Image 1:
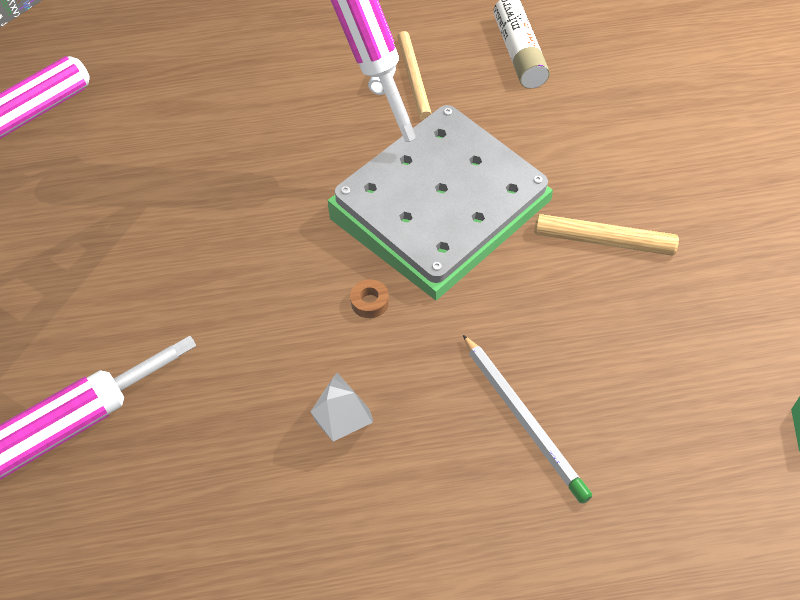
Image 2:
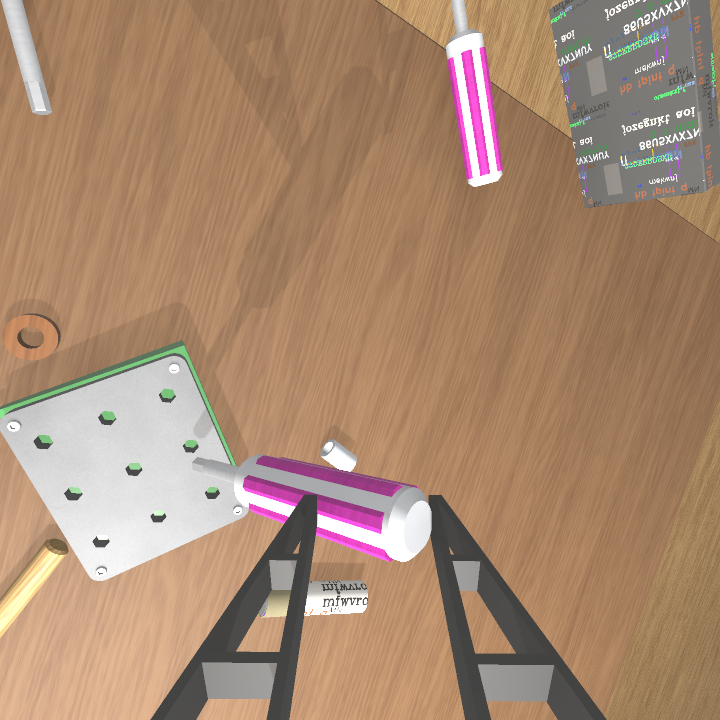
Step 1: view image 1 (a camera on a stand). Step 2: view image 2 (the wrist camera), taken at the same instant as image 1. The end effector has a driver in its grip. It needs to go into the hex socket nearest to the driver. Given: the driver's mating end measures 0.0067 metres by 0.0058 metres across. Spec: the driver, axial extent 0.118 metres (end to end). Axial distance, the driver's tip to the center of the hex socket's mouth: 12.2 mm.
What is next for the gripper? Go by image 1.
Swing the driver's rear end 23.6° right and 21.4° to the near side, pivoting on its leading end. Twist it 15.7° counterclockwise, as seen from its rear end. Shift the driver 2 mm left and 4 mm to the near side. Then slide it straight in.
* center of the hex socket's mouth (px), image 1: (406, 160)
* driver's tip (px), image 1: (410, 139)
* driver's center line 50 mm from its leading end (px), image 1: (376, 54)
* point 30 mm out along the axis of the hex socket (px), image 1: (408, 122)
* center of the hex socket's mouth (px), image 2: (190, 446)
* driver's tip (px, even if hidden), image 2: (197, 463)
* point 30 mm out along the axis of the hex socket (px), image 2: (189, 475)
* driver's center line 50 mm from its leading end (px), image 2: (266, 483)
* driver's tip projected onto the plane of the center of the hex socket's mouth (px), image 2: (197, 452)
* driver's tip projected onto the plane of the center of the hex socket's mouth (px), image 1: (409, 154)
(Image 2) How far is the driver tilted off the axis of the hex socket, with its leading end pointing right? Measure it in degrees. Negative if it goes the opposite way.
-28.6
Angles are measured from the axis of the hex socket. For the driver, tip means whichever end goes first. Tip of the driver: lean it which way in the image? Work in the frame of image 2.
Right
